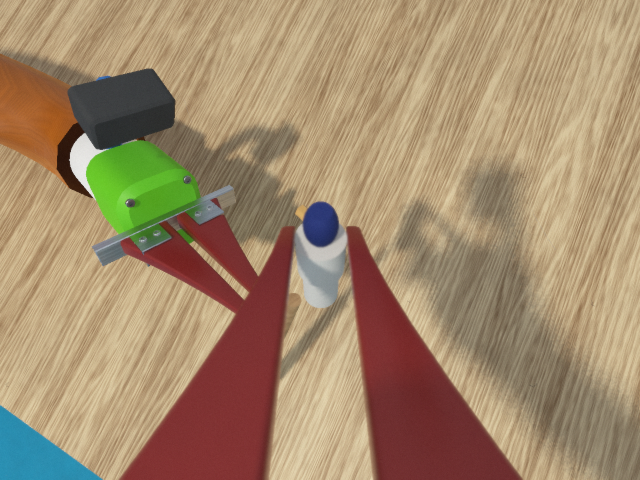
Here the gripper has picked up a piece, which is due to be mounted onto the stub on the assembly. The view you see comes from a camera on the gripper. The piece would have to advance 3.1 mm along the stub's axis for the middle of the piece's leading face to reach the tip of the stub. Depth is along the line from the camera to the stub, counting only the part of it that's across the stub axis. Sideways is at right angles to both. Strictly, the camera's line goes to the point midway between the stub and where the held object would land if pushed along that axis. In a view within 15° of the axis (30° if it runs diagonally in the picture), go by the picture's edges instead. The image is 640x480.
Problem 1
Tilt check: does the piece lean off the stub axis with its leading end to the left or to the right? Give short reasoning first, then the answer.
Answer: Leading end at (320,292)
50 mm back along its center line: (320,214)
If it were straight, that would be at (361,215)
The difference has a component of 37.5 px to the left
At about 3.62 px/mm, that's 37.5 / 3.62 = 10.4 mm
Its tail end leans asin(10.4 / 50) = 12° that way, so its leading end points to the right
So: Right

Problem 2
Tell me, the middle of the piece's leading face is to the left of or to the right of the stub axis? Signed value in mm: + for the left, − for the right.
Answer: -8.2

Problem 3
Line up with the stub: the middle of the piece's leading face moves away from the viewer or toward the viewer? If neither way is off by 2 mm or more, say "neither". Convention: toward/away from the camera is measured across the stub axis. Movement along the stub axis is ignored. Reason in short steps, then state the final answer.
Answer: Leading end at (320,292), stub at (293,299)
Gap along the axis ≈ 3.1 mm
Pushed straight on, it lands at (319,296)
Its miss has a component of 14.0 px away from the viewer
Scale that way ≈ 2.33 px/mm
Offset = 14.0 / 2.33 = 6.0 mm
So: Toward

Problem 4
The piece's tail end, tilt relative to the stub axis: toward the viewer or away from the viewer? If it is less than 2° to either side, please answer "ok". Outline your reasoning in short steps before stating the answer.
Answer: Leading end at (320,292)
50 mm back along its center line: (320,214)
If it were straight, that would be at (361,215)
The difference has a component of 13.3 px toward the viewer
At about 2.75 px/mm, that's 13.3 / 2.75 = 4.8 mm
Its tail end leans asin(4.8 / 50) = 6° that way, so its leading end points away from the viewer
So: Toward

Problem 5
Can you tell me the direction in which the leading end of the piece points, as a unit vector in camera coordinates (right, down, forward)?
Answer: [0.00, 0.55, 0.84]

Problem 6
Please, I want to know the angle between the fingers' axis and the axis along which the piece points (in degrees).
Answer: 64

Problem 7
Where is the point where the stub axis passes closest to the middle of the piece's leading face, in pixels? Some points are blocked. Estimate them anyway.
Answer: (295,296)
